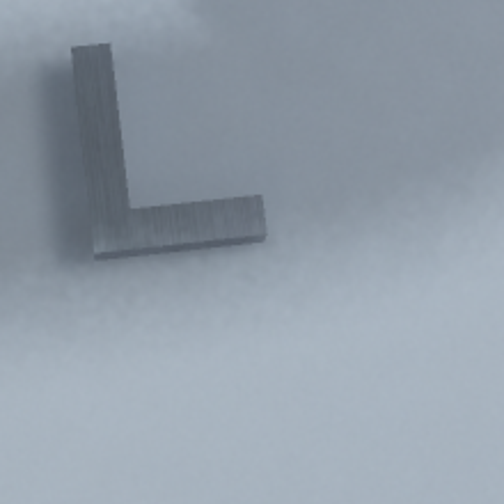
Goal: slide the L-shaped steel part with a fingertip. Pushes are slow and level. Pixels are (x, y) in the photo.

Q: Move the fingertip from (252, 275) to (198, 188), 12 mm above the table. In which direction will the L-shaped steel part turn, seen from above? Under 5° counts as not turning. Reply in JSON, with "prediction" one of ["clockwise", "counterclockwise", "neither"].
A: {"prediction": "counterclockwise"}
